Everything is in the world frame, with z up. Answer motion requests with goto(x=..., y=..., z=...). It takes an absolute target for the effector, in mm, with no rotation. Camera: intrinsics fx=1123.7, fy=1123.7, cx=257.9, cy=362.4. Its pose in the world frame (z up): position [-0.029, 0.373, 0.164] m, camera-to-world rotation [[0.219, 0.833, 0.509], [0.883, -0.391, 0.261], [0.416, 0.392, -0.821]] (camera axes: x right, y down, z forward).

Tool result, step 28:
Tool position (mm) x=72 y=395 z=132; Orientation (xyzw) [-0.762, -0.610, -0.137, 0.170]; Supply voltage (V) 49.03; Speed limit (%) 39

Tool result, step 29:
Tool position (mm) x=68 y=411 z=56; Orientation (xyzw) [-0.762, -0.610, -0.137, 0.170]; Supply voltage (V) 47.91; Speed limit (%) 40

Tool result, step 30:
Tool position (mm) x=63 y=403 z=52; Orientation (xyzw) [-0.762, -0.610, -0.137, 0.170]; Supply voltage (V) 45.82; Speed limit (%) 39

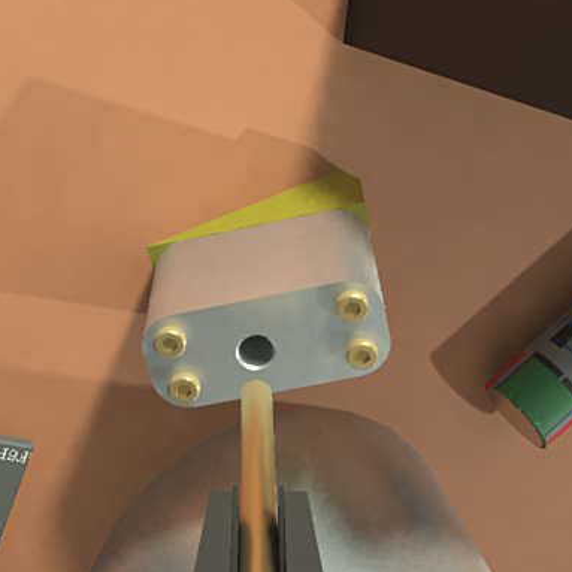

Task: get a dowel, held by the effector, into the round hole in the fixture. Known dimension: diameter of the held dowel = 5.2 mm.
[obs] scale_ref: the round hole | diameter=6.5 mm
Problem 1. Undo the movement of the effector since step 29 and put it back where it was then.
goto(x=68, y=411, z=56)
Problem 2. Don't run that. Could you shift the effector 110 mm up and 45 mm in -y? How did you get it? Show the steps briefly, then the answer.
Now at x=63 y=403 z=52
Move by x=0 y=-45 z=110
x: 63 + 0 = 63
y: 403 - 45 = 358
z: 52 + 110 = 162
Final answer: goto(x=63, y=358, z=162)
